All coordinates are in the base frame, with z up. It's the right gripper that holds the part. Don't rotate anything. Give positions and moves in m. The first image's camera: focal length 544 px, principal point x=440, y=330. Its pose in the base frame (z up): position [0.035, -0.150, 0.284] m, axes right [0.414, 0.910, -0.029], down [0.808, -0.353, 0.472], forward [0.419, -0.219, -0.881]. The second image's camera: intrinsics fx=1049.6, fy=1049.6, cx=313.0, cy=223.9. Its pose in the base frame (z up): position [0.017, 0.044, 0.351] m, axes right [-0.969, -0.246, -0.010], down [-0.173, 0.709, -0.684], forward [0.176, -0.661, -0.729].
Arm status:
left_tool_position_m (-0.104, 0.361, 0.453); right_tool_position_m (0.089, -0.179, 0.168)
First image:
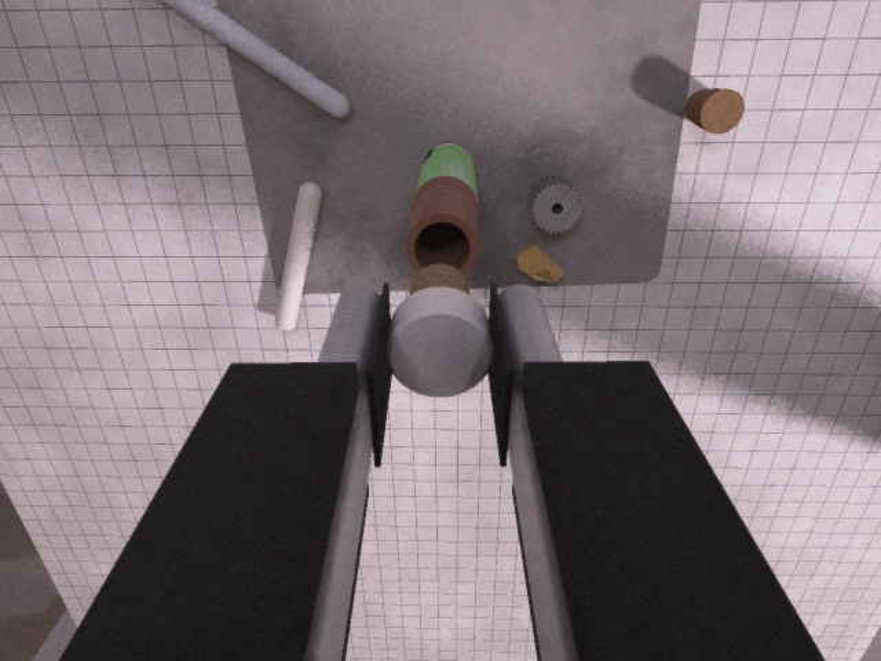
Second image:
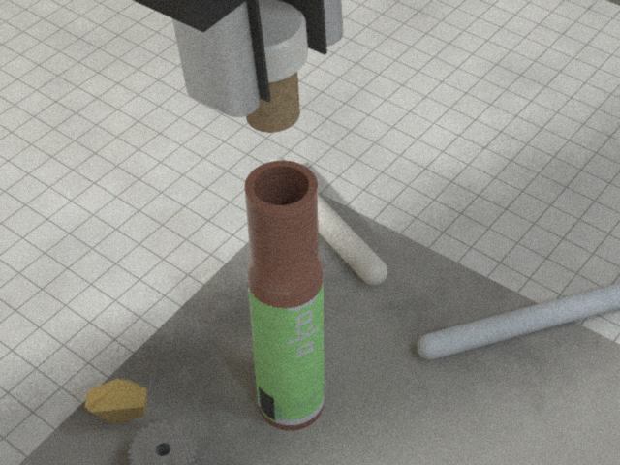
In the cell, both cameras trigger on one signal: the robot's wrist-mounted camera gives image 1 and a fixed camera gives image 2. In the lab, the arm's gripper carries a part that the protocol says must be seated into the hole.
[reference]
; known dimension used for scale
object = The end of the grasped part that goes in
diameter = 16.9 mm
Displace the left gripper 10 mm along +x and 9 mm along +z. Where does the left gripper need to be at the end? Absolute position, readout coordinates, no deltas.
(-0.094, 0.361, 0.462)
